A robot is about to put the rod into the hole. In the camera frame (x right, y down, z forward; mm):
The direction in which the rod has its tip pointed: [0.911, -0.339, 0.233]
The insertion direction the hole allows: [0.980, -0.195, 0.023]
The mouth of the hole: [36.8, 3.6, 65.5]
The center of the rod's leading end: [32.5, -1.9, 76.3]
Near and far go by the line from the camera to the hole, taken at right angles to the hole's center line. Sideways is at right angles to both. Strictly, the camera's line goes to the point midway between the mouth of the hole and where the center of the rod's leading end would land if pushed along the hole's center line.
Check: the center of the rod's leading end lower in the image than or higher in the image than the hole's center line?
higher

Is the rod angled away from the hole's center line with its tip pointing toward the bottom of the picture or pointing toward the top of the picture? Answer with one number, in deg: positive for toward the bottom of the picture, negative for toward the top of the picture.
-10.1

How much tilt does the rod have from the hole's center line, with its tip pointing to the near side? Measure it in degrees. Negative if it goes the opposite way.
-11.4

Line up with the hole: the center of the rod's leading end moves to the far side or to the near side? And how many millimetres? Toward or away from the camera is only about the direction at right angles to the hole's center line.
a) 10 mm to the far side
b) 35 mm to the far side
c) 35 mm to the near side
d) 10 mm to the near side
d
